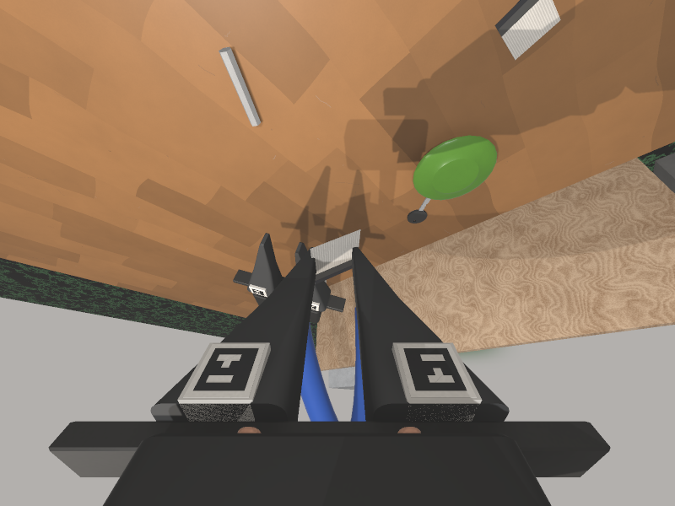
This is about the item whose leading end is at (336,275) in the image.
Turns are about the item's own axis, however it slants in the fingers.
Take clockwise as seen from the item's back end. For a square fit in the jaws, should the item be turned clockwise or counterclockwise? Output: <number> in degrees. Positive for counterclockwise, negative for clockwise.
-28
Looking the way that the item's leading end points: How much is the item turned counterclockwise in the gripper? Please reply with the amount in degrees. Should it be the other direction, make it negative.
28
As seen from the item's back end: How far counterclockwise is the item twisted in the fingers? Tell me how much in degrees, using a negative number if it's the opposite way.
28
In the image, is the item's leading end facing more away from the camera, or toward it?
Away
